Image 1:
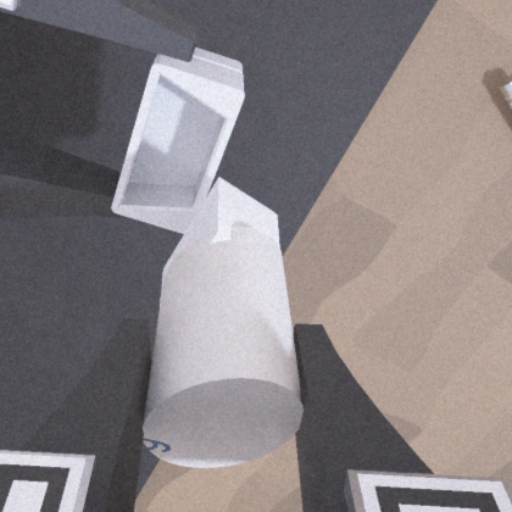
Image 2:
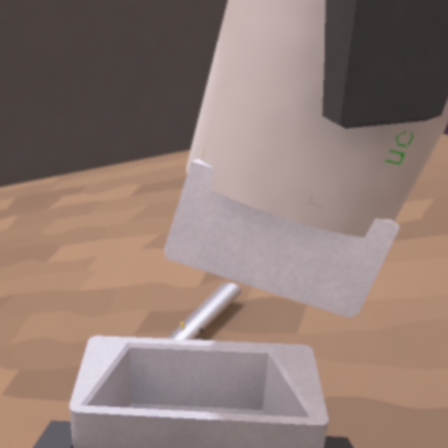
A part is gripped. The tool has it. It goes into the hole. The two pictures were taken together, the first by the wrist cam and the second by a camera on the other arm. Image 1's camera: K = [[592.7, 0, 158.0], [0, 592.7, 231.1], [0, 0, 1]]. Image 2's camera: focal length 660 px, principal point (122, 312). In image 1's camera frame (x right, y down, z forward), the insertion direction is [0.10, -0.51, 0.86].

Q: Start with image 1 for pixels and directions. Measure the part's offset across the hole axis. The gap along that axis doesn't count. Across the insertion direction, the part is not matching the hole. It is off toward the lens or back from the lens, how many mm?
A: Back from the lens, 12.0 mm.
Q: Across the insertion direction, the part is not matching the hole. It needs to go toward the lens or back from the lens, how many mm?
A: Toward the lens, 12.0 mm.
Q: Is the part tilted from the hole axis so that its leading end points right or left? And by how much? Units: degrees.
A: 2 deg left
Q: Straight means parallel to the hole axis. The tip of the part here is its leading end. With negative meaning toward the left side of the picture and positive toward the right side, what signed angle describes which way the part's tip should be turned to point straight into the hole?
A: +2°
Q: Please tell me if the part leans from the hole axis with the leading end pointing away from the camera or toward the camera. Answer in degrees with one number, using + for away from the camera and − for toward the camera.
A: -17
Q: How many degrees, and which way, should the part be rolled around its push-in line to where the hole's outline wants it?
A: 5° counterclockwise.
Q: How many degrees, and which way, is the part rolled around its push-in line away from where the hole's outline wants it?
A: 5° clockwise.
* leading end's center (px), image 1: (221, 233)
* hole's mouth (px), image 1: (173, 155)
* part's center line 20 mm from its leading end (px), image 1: (220, 311)
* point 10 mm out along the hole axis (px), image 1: (169, 175)
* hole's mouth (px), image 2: (197, 376)
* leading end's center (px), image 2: (257, 272)
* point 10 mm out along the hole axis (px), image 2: (199, 320)
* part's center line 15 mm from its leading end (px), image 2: (291, 183)
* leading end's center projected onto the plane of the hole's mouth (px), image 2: (252, 328)
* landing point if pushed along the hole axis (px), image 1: (221, 209)
